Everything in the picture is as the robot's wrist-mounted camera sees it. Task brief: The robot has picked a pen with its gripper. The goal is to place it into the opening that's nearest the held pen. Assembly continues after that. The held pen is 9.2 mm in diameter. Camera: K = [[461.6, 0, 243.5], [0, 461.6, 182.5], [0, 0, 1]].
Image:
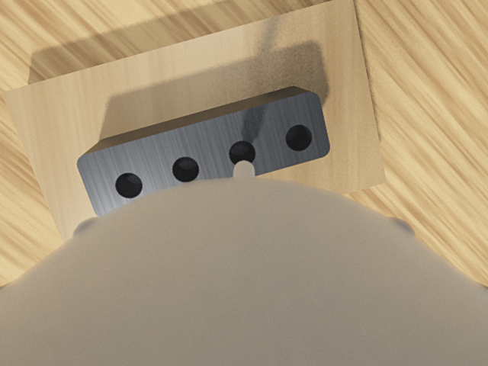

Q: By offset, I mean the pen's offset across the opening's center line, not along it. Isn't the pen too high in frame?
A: No
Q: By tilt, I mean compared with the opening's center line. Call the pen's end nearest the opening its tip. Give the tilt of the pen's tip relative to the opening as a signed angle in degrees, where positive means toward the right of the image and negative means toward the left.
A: +5°
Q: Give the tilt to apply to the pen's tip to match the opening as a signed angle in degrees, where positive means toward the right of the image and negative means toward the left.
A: -5°
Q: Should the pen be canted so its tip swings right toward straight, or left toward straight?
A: Left
